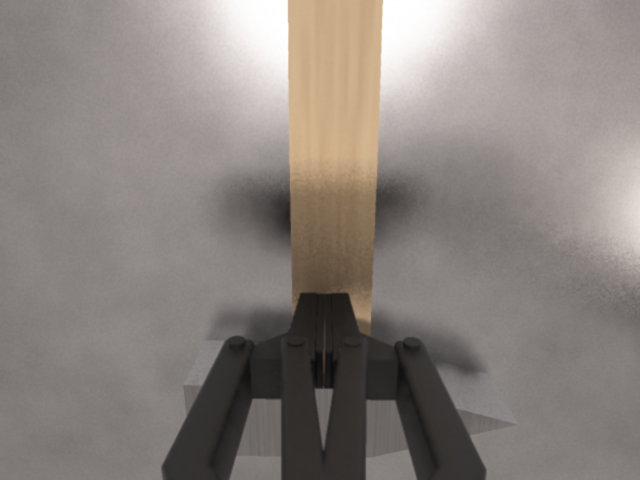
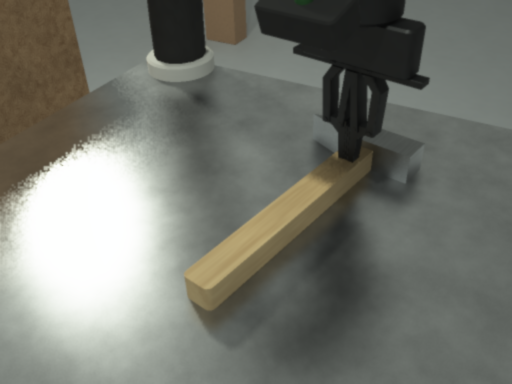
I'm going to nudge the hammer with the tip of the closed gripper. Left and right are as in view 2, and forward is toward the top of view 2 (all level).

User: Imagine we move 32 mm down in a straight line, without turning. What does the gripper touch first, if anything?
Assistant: The hammer
